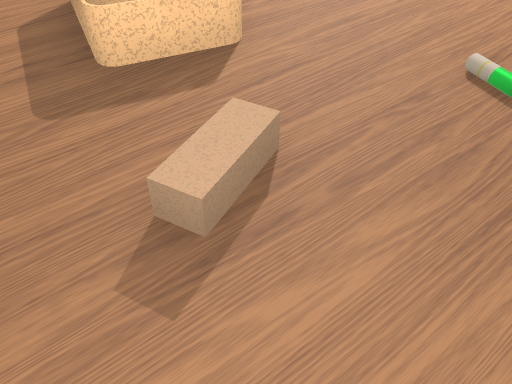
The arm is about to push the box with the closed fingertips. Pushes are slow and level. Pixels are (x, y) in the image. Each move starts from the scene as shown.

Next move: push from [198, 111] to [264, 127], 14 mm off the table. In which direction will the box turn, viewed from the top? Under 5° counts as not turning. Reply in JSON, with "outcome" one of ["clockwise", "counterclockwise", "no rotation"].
{"outcome": "clockwise"}

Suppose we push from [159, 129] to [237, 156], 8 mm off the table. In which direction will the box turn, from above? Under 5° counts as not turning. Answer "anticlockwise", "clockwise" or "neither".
clockwise

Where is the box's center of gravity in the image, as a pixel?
[220, 160]

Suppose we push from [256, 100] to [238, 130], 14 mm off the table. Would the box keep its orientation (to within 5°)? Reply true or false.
true

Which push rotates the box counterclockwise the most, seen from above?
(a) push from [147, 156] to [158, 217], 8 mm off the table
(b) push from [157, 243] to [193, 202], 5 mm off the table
(a)

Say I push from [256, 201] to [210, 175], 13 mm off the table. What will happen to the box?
It slides, and turns clockwise by about 25° (seen from above).

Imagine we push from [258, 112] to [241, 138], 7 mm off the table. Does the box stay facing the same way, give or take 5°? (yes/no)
yes
